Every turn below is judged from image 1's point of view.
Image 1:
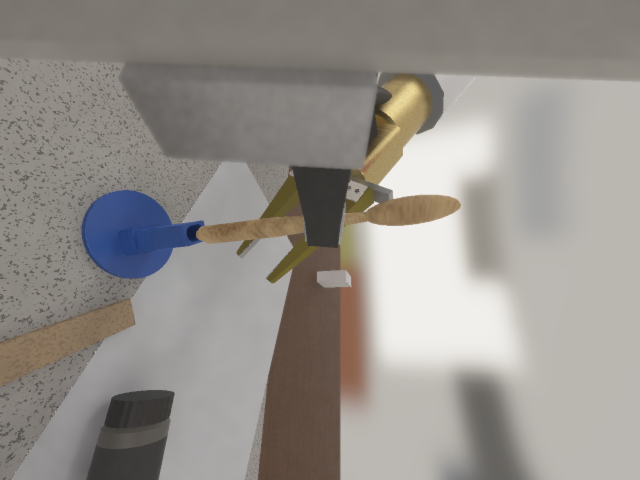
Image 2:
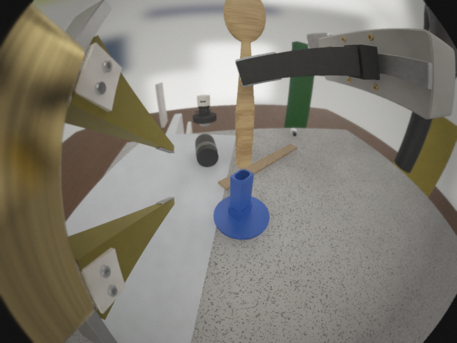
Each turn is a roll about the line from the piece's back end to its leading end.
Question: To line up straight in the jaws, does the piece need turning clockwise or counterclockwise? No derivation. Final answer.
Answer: Clockwise
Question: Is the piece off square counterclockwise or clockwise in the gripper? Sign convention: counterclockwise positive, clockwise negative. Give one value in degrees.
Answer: 14
